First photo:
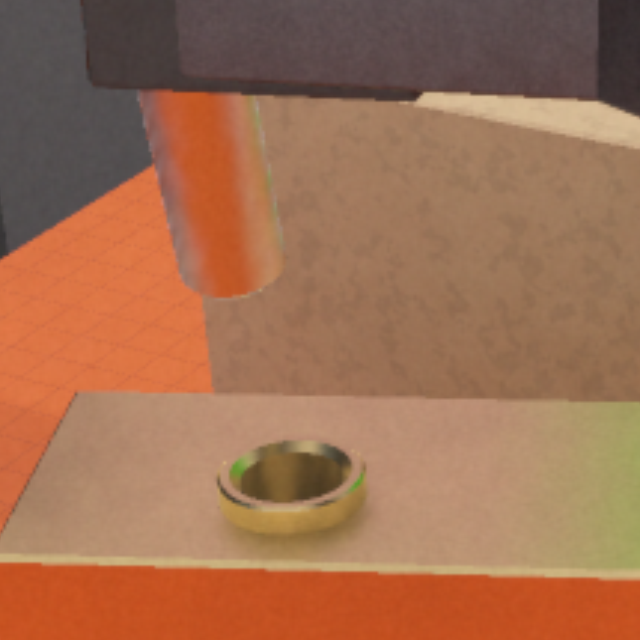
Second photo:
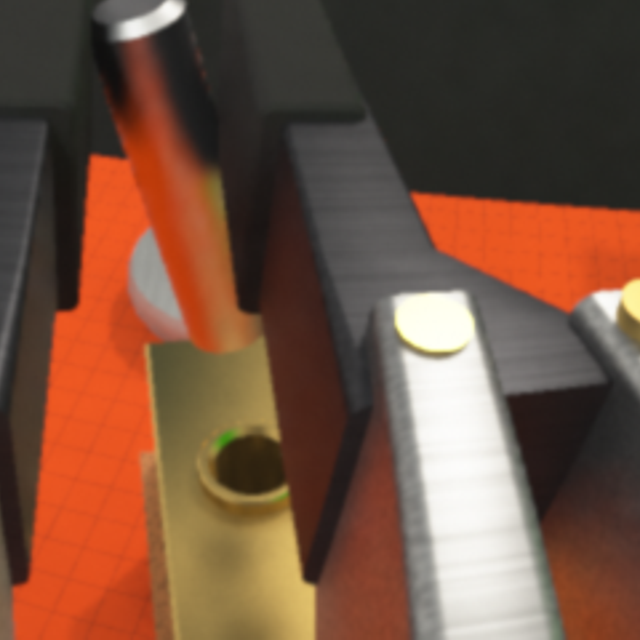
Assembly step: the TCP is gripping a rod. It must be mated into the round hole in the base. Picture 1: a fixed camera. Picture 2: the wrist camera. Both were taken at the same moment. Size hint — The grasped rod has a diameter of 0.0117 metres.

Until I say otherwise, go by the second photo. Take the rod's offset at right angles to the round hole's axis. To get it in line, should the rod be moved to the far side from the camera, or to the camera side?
To the camera side, 3 mm.
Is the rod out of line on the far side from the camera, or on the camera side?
On the far side from the camera, 3 mm.
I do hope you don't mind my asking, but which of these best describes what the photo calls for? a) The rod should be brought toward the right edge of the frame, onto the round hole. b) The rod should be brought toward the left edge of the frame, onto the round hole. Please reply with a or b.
a
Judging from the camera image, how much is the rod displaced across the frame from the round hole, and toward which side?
3 mm toward the left
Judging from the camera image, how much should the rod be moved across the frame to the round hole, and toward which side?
3 mm toward the right
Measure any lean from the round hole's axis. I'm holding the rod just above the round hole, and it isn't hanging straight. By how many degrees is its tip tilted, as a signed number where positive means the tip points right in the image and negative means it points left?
12°
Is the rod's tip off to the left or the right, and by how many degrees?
The right, 12°
